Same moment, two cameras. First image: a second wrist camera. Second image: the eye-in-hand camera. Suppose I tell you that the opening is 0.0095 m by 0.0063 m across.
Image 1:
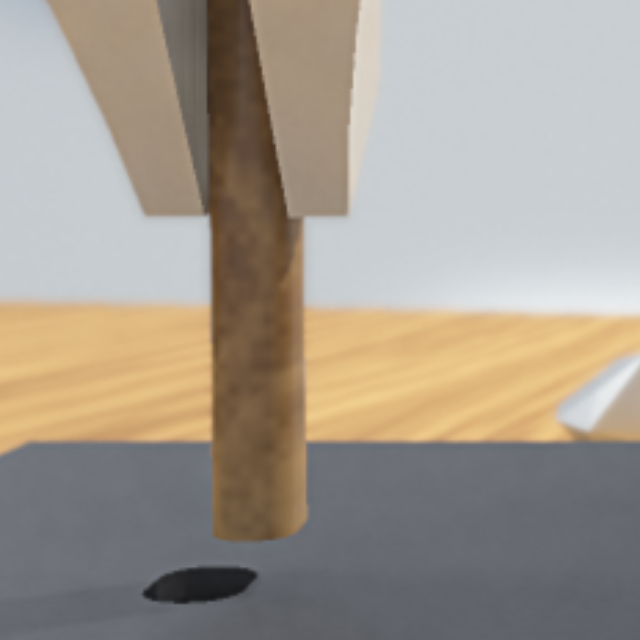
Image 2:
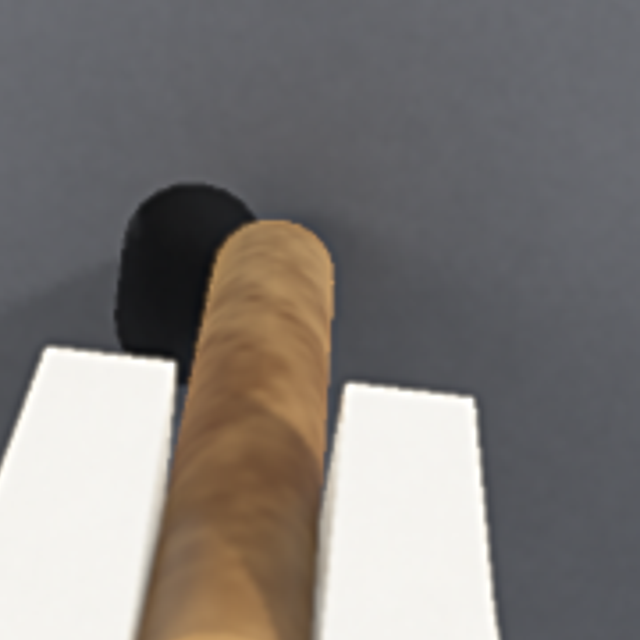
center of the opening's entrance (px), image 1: [201, 583]
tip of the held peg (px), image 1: [260, 527]
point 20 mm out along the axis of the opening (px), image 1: [197, 266]
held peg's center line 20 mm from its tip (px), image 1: [257, 210]
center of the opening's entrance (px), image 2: [189, 284]
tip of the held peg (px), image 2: [269, 312]
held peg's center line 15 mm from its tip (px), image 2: [248, 464]
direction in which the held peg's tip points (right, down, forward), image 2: [-0.03, -0.17, 0.98]
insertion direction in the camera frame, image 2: [-0.03, -0.17, 0.98]
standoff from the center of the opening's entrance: 3.5 mm
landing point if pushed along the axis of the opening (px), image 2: [272, 284]
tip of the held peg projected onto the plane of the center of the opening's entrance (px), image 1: [261, 581]

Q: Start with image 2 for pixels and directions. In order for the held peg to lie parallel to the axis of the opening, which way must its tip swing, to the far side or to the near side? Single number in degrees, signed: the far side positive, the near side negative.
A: 0

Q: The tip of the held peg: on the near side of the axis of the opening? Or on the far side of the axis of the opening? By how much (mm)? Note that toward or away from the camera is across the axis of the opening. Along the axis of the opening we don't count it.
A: near side, 0.7 mm

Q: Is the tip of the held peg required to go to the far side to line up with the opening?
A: yes

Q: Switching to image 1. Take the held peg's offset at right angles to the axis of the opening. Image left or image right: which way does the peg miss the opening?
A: Image right

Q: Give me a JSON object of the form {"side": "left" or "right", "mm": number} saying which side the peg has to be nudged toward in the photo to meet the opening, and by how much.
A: {"side": "left", "mm": 3.7}
